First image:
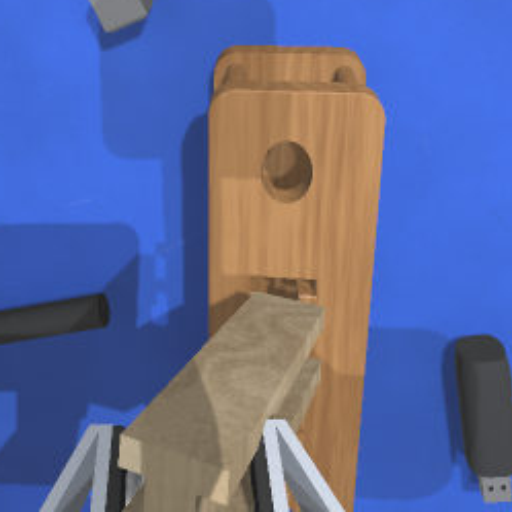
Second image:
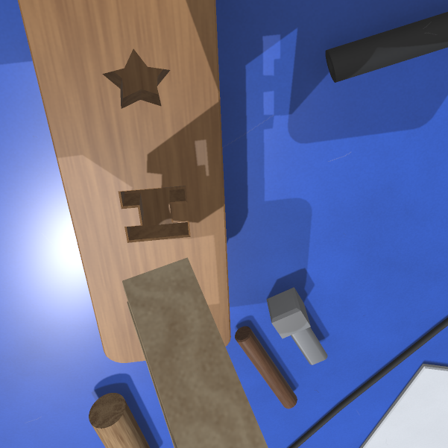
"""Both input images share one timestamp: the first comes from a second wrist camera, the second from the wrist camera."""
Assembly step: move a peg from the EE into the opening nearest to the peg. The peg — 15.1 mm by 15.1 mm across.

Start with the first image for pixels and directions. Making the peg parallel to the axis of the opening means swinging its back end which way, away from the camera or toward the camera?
away

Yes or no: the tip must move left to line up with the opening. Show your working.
Tip at (287, 334), opening at (282, 306)
Gap along the axis ≈ 16.9 mm
Pushed straight in, it lands at (283, 281)
Its miss has a component of 2.9 px right
Scale that way ≈ 4.22 px/mm
Offset = 2.9 / 4.22 = 0.7 mm
Answer: yes

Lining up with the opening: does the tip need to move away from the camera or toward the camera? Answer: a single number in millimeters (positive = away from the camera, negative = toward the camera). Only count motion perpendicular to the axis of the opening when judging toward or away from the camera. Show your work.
The first image: tip at (287, 334), opening at (282, 306)
The second image: tip at (157, 283), opening at (155, 215)
Let g be the gap along the axis, d the offset away from the first image's camera, and s the offset to the right in the first image
s ≈ 0.7 mm
In the first image it looks 5.5 mm out along the axis: 0.65 g + 0.76 d = 5.5
In the second image it looks 15.9 mm out along the axis: 0.6 g - 0.78 d + 0.17 s = 15.9
Solving: g = 16.9 mm, d = -7.2 mm
Answer: +7.2

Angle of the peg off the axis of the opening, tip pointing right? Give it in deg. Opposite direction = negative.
+16
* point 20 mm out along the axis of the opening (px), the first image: (286, 373)
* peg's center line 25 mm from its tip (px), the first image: (252, 386)
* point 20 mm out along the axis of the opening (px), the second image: (153, 270)
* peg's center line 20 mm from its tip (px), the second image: (187, 364)
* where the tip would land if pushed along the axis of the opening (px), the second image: (158, 236)
